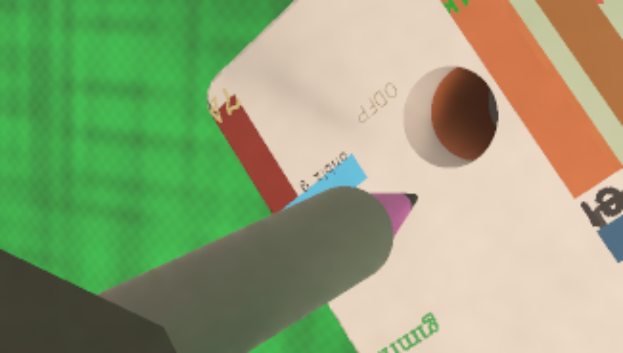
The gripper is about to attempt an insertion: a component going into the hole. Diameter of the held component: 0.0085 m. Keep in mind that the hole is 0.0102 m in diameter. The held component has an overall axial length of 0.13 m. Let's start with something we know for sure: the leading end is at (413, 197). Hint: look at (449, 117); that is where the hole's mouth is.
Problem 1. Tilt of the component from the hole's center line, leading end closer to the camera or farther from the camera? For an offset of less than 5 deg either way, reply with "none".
Farther
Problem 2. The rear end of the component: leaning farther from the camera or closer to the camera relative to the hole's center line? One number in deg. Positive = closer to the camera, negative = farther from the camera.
9.3
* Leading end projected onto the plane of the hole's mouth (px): (458, 185)
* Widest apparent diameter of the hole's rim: 102 px
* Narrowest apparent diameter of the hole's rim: 94 px
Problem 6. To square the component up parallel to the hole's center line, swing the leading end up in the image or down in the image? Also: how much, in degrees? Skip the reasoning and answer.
Down, 4.2 deg
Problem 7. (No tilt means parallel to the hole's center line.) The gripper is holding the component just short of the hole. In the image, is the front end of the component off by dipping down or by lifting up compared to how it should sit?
up
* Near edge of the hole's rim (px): (496, 104)
